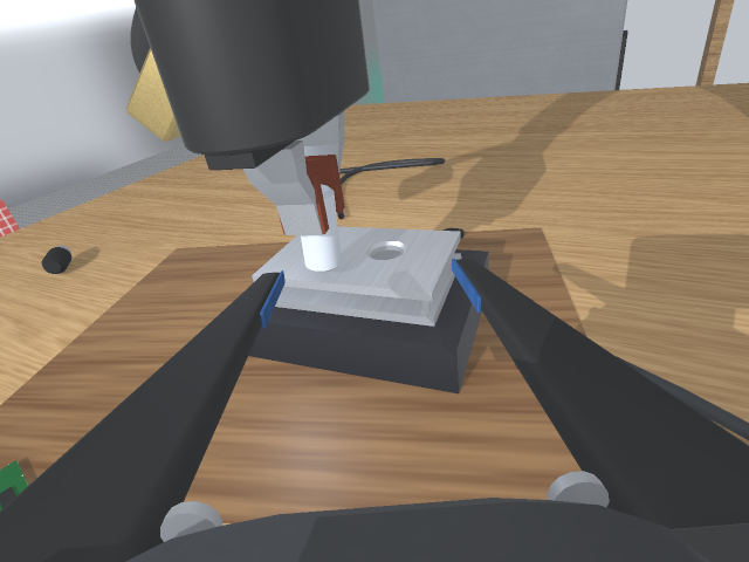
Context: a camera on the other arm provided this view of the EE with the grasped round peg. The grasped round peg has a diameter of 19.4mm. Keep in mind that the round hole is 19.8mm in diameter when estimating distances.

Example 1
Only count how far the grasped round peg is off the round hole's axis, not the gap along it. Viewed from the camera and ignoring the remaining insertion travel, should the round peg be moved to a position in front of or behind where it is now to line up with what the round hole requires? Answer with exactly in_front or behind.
behind
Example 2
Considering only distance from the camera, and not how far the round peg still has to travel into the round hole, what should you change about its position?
Move it farther from the camera
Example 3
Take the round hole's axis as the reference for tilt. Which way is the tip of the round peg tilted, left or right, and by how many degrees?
Left, 4 degrees
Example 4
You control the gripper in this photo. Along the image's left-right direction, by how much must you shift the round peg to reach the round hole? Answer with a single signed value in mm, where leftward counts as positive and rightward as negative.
-36.0 mm
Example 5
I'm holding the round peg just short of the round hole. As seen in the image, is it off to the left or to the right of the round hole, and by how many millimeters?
To the left, 36.0 mm
